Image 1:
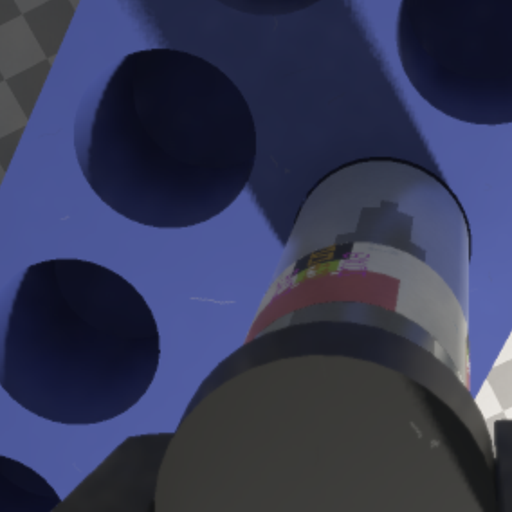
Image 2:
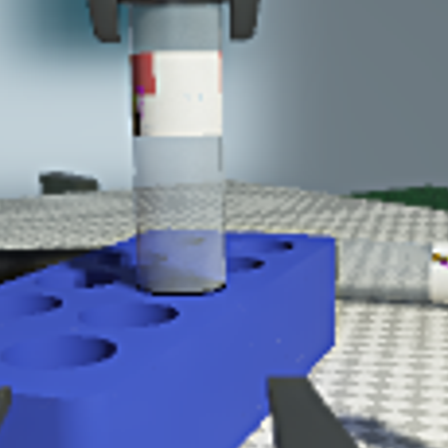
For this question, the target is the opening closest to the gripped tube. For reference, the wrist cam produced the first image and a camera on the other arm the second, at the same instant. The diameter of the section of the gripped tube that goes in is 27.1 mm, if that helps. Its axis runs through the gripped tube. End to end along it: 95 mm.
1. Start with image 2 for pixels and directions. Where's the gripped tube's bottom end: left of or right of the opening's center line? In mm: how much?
0 mm

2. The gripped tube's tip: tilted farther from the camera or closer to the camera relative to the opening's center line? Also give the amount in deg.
0 degrees

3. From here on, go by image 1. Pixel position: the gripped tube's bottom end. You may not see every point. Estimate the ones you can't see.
x=381, y=244

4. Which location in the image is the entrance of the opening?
x=381, y=244

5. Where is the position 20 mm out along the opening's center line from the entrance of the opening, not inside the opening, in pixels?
x=373, y=282

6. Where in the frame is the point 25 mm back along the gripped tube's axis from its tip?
x=371, y=293

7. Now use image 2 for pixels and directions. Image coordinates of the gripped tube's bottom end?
x=181, y=286

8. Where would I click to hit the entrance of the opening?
x=181, y=286

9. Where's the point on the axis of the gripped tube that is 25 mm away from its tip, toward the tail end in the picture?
x=179, y=205

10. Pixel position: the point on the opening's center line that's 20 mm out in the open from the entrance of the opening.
x=179, y=222

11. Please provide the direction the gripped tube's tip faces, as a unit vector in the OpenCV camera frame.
[0.02, 0.98, 0.20]

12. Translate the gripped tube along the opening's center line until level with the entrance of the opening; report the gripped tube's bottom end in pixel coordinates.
x=181, y=286

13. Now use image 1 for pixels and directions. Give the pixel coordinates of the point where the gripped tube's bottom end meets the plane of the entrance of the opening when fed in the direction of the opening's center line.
x=381, y=244
